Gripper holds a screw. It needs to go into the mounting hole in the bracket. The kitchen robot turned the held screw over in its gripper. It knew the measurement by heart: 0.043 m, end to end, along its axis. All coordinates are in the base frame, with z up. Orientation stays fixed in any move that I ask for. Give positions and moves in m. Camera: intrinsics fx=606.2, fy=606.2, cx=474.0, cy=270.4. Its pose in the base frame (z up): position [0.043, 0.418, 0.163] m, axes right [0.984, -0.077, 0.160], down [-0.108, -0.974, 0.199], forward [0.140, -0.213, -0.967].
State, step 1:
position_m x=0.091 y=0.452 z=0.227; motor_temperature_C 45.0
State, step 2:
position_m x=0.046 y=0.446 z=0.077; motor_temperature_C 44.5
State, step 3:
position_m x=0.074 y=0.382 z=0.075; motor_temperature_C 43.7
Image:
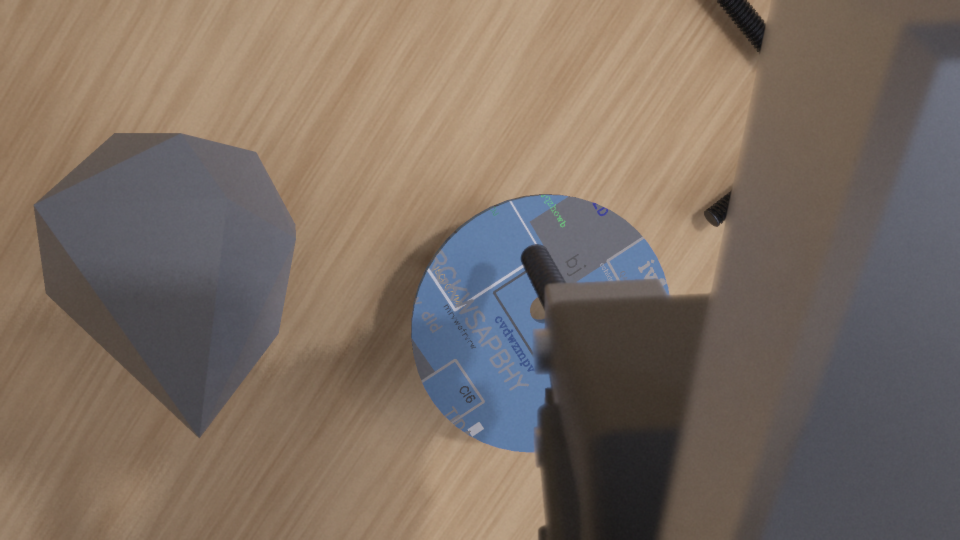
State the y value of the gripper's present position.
0.382
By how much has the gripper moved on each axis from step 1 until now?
x=-0.017 y=-0.070 z=-0.152
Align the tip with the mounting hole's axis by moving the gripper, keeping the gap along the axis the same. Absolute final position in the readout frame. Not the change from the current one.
x=0.080 y=0.365 z=0.075
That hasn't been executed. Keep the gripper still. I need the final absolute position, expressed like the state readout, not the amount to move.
x=0.074 y=0.382 z=0.075
